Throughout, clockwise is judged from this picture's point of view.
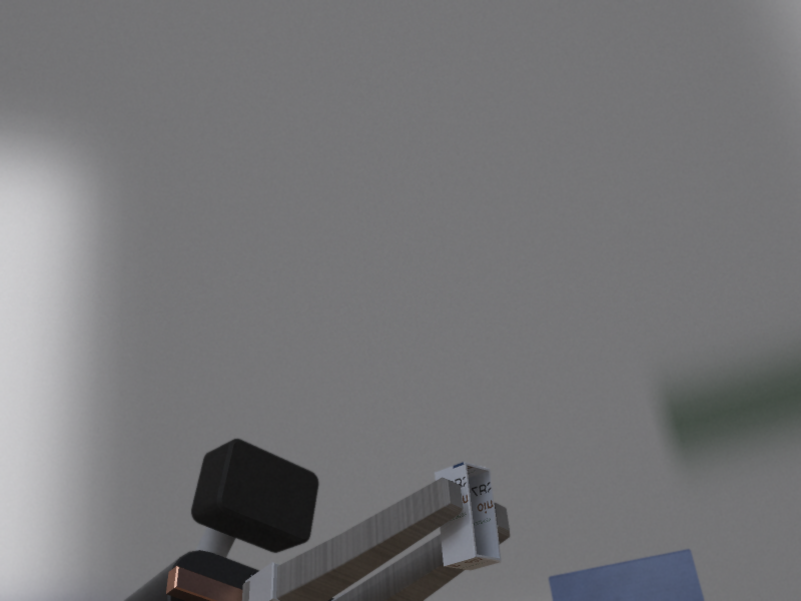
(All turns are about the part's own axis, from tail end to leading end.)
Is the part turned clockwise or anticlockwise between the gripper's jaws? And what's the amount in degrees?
anticlockwise, 13°
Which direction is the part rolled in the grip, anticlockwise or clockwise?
anticlockwise
